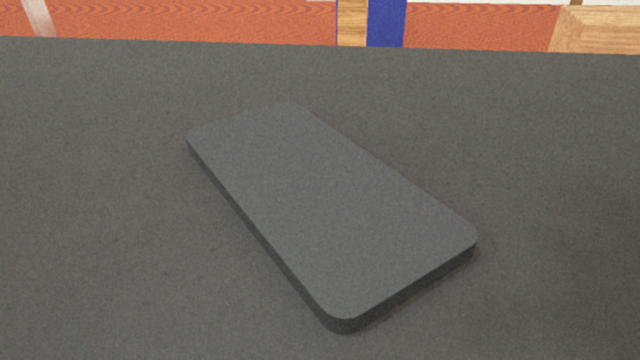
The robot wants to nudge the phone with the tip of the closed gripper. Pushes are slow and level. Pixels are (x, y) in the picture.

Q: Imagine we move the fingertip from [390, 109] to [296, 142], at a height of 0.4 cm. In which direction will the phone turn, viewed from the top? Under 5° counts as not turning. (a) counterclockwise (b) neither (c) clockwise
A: a
